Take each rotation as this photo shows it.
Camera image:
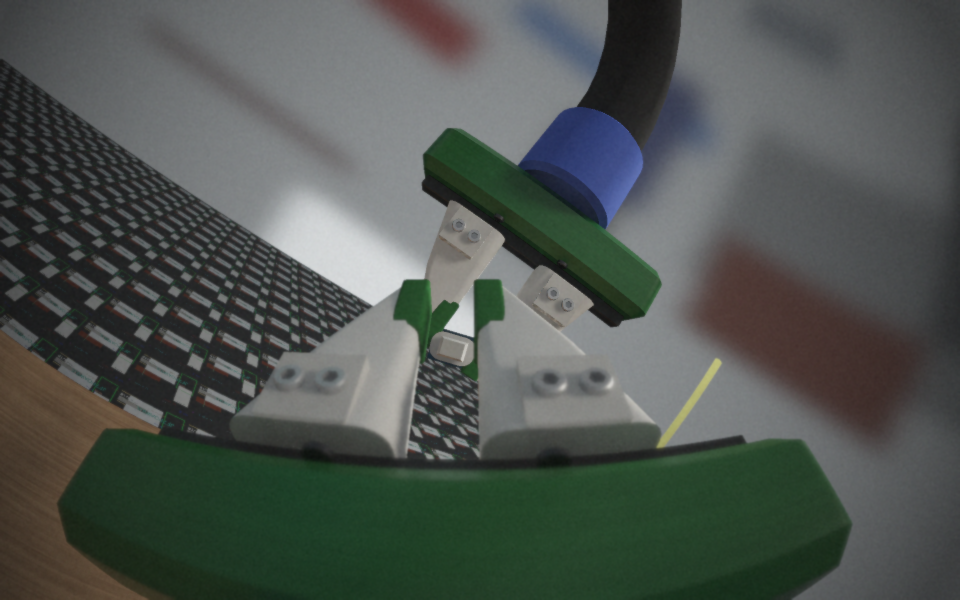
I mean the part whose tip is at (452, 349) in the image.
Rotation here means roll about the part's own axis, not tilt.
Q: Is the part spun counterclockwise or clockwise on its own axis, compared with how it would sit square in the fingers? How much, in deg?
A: counterclockwise, 20°
